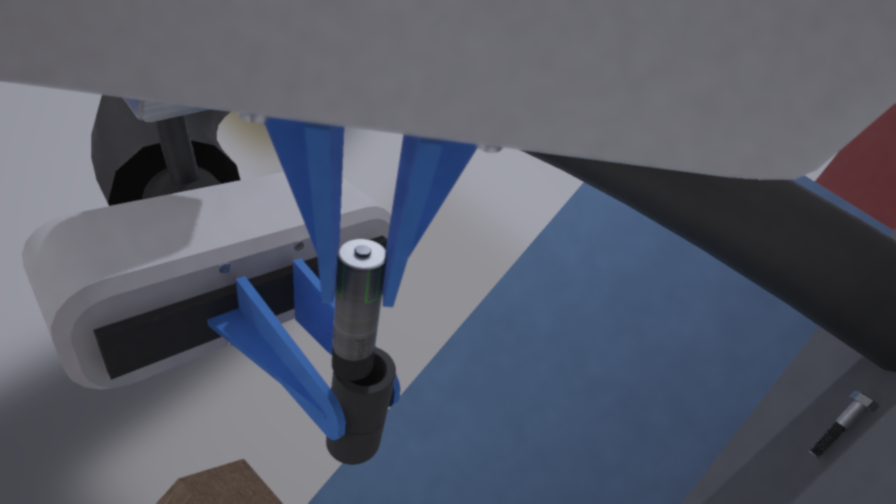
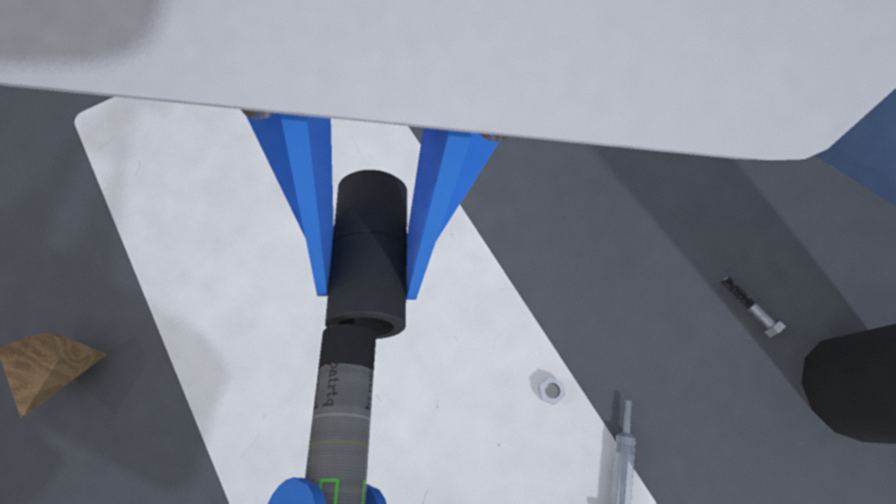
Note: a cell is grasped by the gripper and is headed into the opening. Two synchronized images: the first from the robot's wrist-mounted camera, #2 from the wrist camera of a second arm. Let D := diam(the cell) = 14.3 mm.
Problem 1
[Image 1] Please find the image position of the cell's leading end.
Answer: (352, 364)
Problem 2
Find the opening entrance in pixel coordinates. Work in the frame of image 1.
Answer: (365, 368)
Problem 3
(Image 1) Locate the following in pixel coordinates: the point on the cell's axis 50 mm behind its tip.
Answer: (362, 252)
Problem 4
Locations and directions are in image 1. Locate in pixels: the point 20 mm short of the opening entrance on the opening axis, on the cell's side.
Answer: (371, 329)
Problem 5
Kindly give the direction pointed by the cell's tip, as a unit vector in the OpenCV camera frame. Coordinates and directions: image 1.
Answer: [-0.18, 0.78, 0.60]
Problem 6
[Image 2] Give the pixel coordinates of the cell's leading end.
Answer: (349, 332)
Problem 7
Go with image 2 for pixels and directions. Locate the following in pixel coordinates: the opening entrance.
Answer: (365, 327)
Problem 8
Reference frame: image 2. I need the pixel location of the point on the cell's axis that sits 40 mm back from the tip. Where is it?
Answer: (334, 497)
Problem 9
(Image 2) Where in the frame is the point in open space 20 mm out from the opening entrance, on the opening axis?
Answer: (361, 400)
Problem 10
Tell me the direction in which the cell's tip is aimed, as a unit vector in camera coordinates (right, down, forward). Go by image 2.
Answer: [-0.01, -0.87, 0.49]
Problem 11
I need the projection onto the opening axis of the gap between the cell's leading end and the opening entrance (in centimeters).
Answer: 0.25 cm
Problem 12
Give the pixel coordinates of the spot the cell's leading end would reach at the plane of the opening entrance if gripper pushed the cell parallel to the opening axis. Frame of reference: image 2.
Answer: (350, 323)
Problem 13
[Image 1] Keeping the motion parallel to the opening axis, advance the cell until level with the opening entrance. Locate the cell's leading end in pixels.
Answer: (351, 368)
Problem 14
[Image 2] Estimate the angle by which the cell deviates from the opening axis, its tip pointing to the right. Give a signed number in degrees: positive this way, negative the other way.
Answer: 1
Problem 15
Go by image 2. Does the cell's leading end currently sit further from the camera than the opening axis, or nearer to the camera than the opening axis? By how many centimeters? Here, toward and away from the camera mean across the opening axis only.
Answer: nearer, 0.23 cm
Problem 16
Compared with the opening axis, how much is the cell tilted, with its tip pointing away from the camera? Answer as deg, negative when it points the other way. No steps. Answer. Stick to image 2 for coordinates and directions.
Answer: 1
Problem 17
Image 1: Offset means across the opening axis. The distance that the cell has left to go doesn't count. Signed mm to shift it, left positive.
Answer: -4.7 mm
